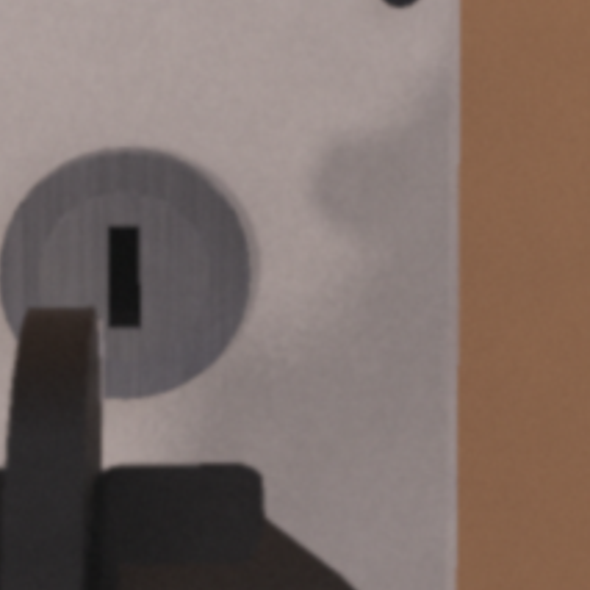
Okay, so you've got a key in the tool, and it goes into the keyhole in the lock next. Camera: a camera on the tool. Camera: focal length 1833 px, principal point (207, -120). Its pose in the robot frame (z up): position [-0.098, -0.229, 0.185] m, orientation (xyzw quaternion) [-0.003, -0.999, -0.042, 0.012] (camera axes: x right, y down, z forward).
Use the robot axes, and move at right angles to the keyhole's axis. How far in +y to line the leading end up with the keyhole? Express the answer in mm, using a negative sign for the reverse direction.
4
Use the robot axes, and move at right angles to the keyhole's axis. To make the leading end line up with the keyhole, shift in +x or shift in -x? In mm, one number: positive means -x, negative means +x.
2
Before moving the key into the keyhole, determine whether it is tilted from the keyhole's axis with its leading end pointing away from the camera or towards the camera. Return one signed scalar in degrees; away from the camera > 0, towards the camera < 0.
0
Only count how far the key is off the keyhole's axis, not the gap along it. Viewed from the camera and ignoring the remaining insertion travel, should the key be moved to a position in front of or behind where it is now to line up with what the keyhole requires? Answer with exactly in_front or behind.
behind
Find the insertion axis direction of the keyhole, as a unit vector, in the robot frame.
[0.00, 0.00, -1.00]
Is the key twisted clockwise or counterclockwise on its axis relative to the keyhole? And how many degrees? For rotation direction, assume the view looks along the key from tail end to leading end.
0°
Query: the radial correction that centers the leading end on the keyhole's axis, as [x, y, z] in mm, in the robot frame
[-1.9, 4.5, 0.0]
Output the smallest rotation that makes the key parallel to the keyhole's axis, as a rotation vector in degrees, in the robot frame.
[0, 0, 0]
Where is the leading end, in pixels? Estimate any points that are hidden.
(85, 369)
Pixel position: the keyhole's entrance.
(124, 276)
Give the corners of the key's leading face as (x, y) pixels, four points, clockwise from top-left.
(65, 350), (103, 350), (104, 389), (66, 389)
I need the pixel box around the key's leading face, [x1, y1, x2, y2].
[65, 350, 104, 389]
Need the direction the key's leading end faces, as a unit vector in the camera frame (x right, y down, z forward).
[-0.02, -0.08, 1.00]
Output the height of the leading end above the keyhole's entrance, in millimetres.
35 mm
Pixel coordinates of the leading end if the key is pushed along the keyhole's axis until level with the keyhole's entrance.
(102, 226)
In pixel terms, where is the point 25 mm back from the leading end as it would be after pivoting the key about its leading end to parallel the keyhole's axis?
(65, 534)
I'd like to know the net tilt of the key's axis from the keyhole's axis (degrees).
0°
